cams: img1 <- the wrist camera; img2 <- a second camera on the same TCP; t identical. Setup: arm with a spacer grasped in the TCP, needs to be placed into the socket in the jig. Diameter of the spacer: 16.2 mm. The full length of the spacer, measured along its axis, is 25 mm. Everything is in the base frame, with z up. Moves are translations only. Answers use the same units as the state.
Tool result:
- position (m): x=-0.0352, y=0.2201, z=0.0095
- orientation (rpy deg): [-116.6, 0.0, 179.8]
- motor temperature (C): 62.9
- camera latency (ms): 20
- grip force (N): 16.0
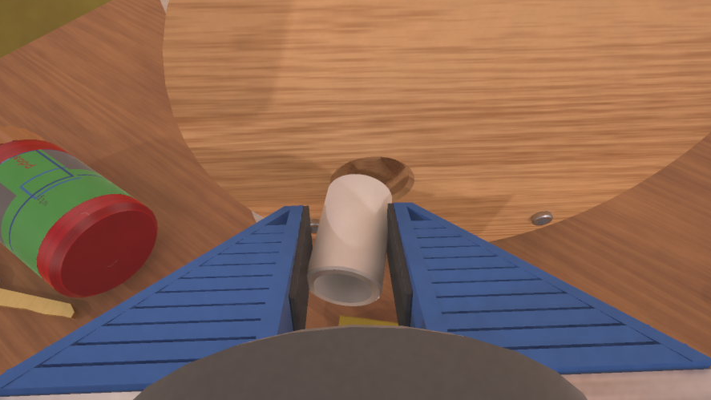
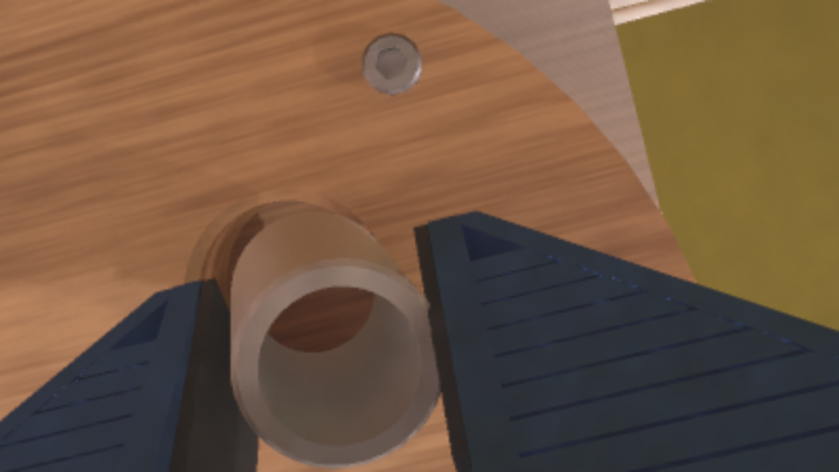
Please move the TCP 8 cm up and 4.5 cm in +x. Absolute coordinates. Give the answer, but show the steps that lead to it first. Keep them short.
Now at x=-0.0352, y=0.2201, z=0.0095
Move by x=0.0450, y=0.0000, z=0.0800
x: -0.0352 + 0.0450 = 0.0098
y: 0.2201 + 0.0000 = 0.2201
z: 0.0095 + 0.0800 = 0.0895
Answer: x=0.0098, y=0.2201, z=0.0895

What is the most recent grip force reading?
16.0 N
